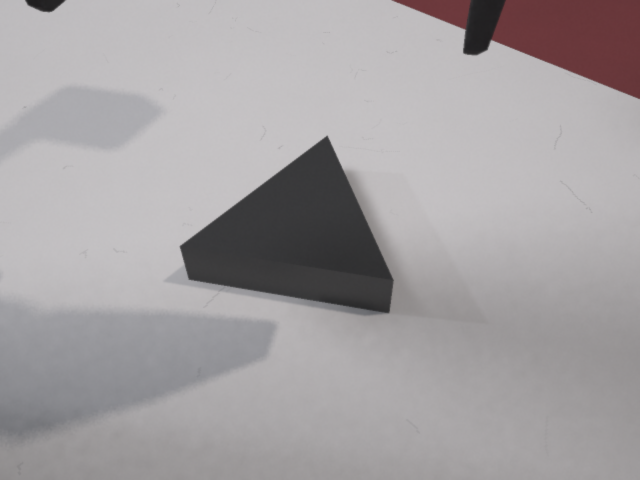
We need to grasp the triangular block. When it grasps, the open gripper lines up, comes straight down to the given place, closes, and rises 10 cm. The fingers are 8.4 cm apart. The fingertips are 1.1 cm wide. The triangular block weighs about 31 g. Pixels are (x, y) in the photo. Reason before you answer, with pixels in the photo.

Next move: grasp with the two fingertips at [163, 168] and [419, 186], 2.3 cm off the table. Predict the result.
Way in: clear.
Between the pads: nothing. They close 0.7 cm short of it.
Answer: The fingers miss it, and close on air.
